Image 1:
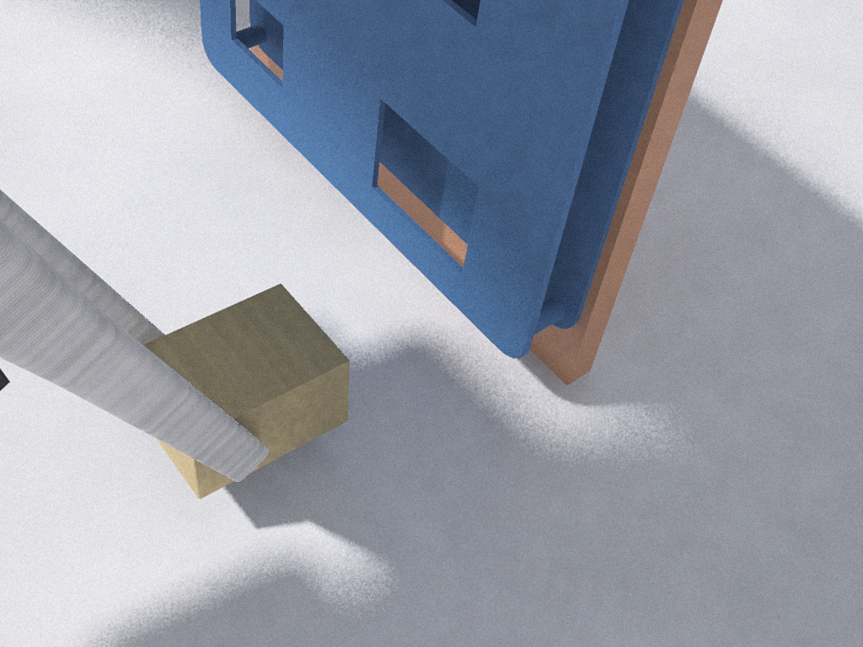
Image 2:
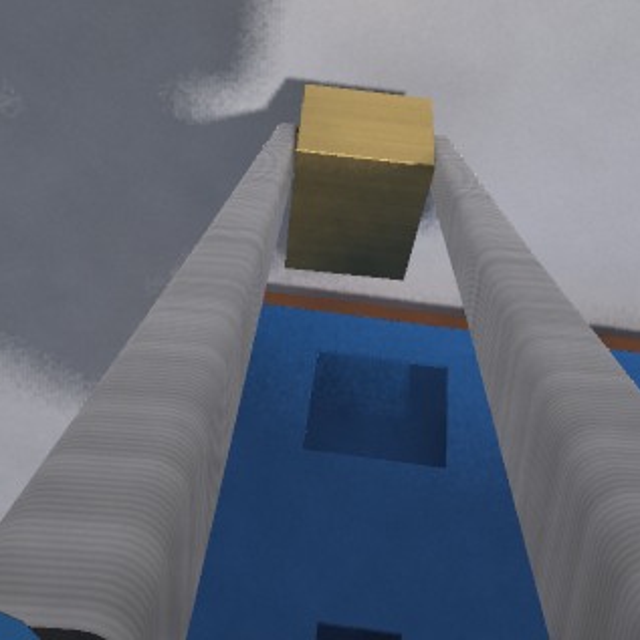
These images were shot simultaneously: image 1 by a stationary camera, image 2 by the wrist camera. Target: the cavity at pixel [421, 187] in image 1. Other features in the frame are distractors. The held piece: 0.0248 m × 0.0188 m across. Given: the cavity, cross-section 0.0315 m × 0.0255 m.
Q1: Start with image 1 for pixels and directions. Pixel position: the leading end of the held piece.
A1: (315, 352)
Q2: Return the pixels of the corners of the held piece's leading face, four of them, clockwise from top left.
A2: (281, 282), (350, 360), (348, 420), (283, 344)
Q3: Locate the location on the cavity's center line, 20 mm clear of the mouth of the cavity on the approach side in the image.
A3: (345, 224)
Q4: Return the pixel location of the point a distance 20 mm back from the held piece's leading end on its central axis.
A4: (228, 394)
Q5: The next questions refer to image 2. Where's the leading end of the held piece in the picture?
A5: (346, 240)
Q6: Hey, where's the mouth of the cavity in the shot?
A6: (378, 405)
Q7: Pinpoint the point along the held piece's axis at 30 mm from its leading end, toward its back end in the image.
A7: (364, 138)
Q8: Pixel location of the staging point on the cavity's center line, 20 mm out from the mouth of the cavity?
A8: (388, 358)
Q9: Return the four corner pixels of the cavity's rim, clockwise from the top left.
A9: (318, 348), (447, 365), (446, 468), (302, 449)
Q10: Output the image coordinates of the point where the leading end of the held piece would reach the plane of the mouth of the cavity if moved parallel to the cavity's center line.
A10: (336, 332)
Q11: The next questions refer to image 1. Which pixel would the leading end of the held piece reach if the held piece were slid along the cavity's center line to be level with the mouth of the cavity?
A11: (447, 279)
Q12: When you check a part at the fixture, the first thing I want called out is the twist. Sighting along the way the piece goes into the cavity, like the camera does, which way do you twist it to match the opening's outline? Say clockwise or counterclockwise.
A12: clockwise
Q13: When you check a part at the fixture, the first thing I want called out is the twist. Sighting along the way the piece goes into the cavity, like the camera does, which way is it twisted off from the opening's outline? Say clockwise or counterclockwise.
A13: counterclockwise
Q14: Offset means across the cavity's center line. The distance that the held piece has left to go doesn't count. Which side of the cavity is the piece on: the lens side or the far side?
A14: the far side
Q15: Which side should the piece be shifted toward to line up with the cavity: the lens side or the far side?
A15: the lens side
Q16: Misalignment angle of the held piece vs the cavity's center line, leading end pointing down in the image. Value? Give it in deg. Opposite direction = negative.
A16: 2
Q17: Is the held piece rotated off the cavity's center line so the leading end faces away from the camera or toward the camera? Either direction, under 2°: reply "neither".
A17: neither
